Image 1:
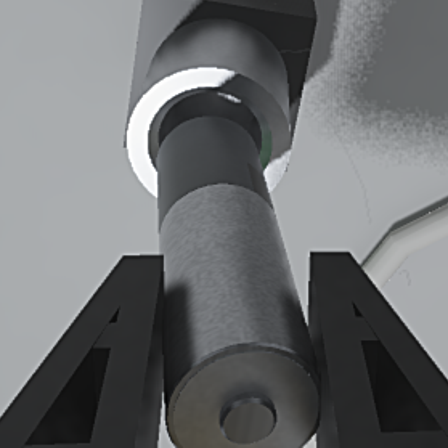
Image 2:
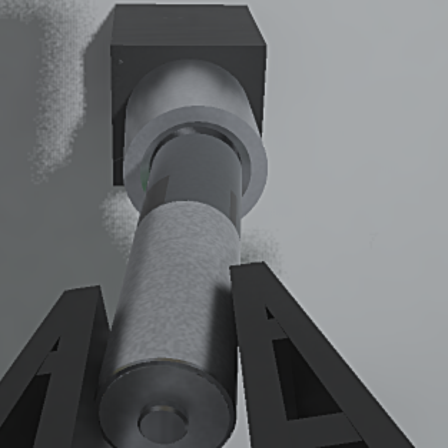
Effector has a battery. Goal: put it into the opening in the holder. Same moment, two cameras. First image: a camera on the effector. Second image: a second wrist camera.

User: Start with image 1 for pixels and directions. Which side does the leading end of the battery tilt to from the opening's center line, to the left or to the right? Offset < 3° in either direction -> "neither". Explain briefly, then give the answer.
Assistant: Leading end at [207, 161]
50 mm back along its center line: [247, 413]
If it were straight, that would be at [171, 423]
The difference has a component of 73.8 px to the right
At about 11.44 px/mm, that's 73.8 / 11.44 = 6.5 mm
Its tail end leans asin(6.5 / 50) = 7° that way, so its leading end points to the left
Final answer: Left
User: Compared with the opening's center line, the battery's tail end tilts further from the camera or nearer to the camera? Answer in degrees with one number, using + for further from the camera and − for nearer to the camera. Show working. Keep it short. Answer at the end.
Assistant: If it were straight, the battery would be seen about 27° from end-on
It's seen about 26° from end-on
Its tail end leans 27 - 26 = 1° nearer to the camera, so its leading end points further from the camera
Final answer: -1
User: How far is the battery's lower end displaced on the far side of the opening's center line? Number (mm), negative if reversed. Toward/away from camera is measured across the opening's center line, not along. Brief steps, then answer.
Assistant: Image 1: leading end at [207, 161], opening at [209, 144]
Image 2: leading end at [196, 173], opening at [196, 172]
Let g be the gap along the axis, d the offset away from image 1's camera, and s the offset to the right in image 1
s ≈ 0.1 mm
In image 1 it looks 2.5 mm out along the axis: 0.44 g + 0.9 d = 2.5
In image 2 it looks 0.1 mm out along the axis: 0.46 g - 0.88 d - 0.11 s = 0.1
Solving: g = 2.9 mm, d = 1.4 mm
Final answer: 1.4
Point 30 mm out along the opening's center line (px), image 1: [193, 262]
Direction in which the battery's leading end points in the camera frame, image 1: [-0.17, -0.34, 0.93]
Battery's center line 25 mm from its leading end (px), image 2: [184, 267]
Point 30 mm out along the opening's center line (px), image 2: [211, 280]
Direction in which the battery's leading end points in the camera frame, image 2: [0.02, -0.40, 0.92]
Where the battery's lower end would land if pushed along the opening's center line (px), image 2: [195, 165]
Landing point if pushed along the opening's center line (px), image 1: [209, 152]
